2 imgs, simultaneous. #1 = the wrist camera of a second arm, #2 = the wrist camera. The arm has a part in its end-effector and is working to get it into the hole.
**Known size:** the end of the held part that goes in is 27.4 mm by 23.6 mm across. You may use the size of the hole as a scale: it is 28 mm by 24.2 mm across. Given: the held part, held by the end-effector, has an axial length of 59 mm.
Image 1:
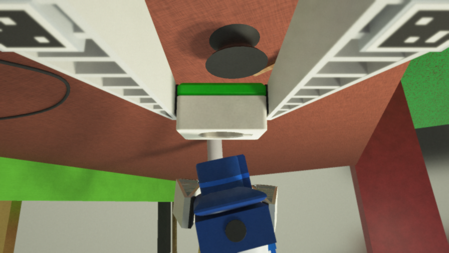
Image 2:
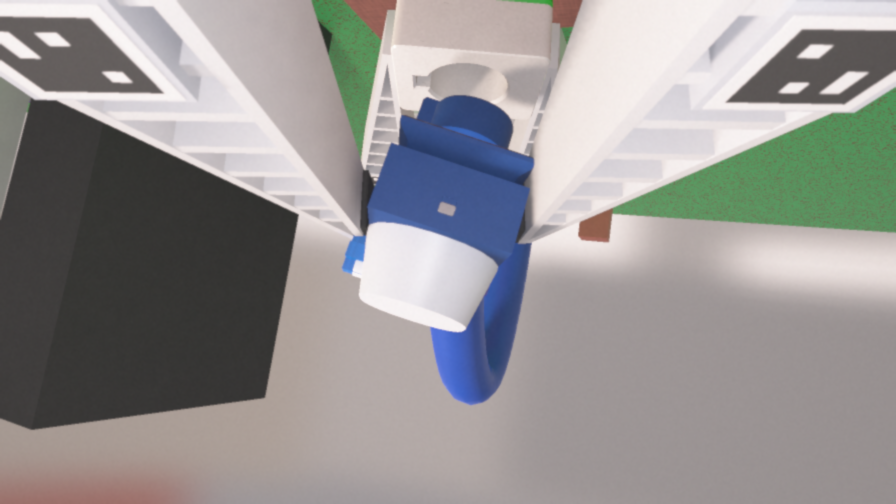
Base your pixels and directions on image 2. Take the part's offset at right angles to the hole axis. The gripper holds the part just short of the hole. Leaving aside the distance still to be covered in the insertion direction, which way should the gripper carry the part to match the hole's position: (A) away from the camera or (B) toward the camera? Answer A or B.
A
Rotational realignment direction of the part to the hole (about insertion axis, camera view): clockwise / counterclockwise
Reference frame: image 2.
counterclockwise
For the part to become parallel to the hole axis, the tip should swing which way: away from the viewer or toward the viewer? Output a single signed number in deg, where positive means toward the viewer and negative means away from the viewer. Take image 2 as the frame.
2
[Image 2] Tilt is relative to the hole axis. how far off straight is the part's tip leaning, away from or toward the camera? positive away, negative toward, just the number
+2°
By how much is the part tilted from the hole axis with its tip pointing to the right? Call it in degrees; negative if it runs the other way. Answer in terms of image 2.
12
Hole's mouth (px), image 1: (221, 135)
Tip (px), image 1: (216, 159)
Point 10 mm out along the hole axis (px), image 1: (221, 153)
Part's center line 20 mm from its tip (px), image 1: (223, 196)
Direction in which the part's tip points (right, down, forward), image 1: [-0.21, -0.96, 0.16]
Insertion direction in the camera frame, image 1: [0.00, -0.98, 0.19]
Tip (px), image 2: (475, 117)
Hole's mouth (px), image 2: (467, 87)
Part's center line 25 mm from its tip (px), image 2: (449, 195)
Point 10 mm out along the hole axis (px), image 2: (464, 116)
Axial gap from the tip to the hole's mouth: 12.9 mm
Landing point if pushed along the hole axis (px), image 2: (478, 77)
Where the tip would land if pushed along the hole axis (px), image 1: (216, 136)
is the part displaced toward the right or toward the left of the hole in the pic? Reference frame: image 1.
toward the left
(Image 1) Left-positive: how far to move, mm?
-2.9 mm
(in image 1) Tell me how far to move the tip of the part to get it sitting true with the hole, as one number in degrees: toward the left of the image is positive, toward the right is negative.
-12°
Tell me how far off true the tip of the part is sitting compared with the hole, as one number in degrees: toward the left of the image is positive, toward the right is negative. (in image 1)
12°
